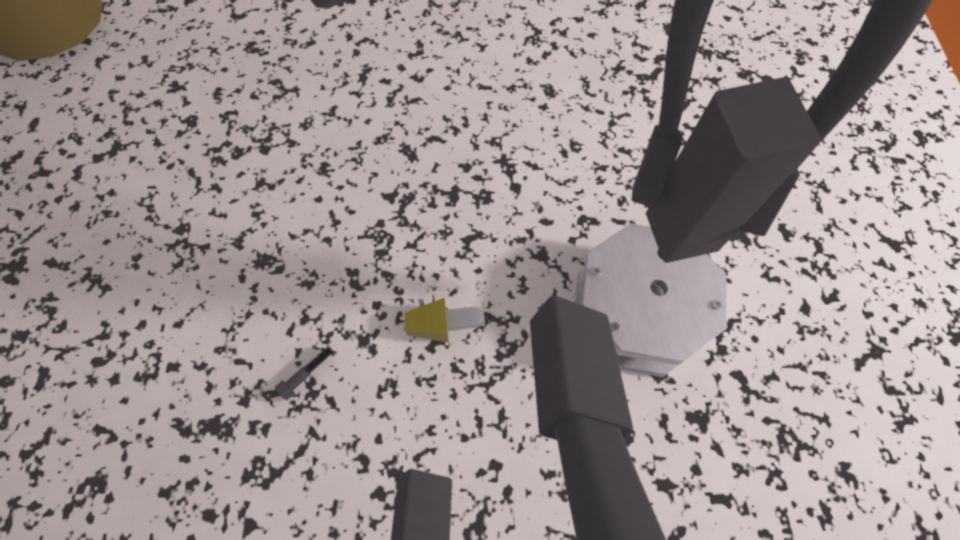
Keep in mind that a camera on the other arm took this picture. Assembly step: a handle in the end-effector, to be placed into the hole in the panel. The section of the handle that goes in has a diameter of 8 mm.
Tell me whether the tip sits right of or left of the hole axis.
left
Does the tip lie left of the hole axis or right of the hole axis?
left
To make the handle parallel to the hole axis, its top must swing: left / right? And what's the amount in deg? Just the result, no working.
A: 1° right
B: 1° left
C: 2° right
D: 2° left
C
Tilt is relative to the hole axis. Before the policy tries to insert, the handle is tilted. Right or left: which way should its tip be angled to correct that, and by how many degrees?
Left, 2 degrees
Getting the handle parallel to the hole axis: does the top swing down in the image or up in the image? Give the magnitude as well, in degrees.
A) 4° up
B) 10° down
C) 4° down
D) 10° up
A
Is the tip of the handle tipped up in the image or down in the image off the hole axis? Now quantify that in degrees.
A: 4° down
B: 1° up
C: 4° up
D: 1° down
C
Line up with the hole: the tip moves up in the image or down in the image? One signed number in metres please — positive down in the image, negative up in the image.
+0.0049
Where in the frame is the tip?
[665, 253]
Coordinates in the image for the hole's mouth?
[659, 287]
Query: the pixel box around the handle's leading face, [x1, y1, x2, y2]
[657, 245, 674, 261]
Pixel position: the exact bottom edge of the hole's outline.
[660, 296]
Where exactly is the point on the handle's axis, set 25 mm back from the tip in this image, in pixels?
[683, 229]
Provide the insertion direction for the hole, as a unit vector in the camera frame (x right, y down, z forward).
[-0.01, 0.42, 0.91]
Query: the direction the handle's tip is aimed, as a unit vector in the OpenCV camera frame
[0.03, 0.36, 0.93]
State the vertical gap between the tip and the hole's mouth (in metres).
0.0282
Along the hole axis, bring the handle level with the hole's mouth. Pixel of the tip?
[647, 278]
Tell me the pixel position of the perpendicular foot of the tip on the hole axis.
[678, 263]
